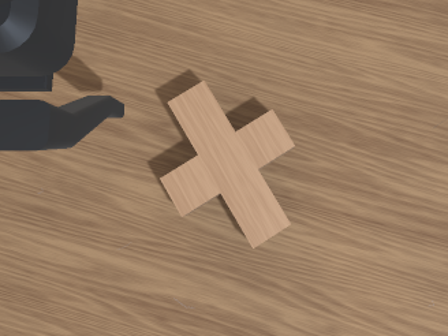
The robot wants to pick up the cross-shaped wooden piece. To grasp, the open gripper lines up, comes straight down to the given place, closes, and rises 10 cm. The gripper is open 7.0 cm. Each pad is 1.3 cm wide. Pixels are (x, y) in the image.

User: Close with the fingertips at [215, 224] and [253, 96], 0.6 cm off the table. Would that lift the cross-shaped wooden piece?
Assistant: Yes
